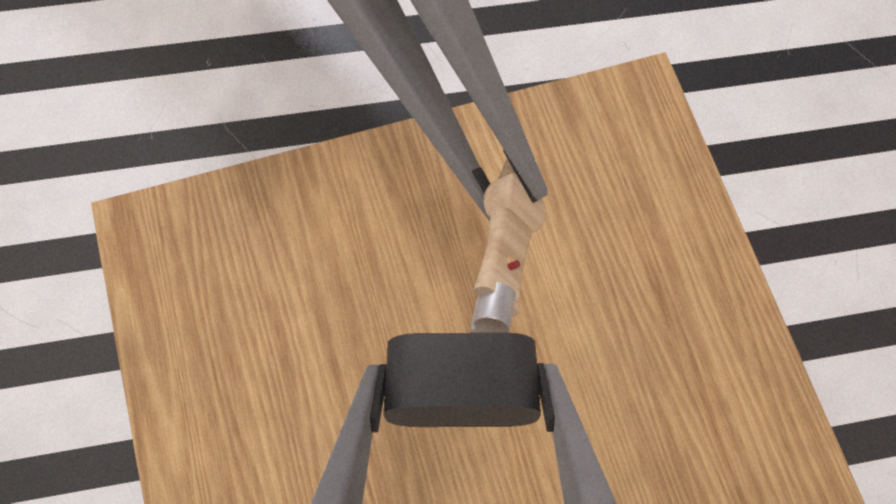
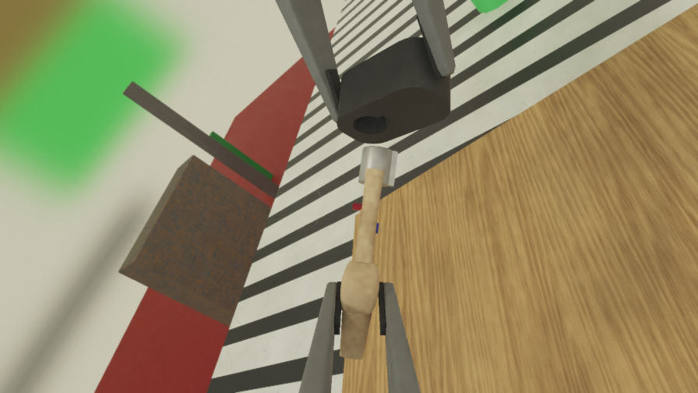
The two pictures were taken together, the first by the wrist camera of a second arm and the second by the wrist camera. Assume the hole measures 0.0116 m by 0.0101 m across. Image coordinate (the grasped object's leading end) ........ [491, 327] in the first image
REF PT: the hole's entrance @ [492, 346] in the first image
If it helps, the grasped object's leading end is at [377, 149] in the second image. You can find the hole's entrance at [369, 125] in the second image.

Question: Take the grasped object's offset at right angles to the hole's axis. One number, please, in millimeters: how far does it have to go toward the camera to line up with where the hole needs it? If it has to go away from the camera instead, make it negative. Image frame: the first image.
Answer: +4.2 mm
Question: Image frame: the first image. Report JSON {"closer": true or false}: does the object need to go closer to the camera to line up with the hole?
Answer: {"closer": true}
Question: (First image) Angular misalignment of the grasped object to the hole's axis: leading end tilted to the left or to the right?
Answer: left
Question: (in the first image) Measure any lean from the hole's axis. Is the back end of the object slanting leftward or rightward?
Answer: It slants rightward.
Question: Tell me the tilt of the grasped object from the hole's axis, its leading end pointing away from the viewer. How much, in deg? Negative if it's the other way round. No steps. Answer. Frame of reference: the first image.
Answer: -9
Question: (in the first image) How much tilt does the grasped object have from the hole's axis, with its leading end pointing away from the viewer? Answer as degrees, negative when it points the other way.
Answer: -9
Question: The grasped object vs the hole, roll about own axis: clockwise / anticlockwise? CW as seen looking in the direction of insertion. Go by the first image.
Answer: clockwise
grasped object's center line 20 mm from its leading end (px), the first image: [504, 262]
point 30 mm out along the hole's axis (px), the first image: [488, 234]
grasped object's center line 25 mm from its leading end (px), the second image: [367, 233]
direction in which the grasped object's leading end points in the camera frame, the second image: [0.13, -0.98, 0.13]
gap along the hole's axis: 0.63 cm
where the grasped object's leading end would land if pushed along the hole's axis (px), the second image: [379, 131]
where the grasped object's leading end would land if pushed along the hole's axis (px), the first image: [492, 352]
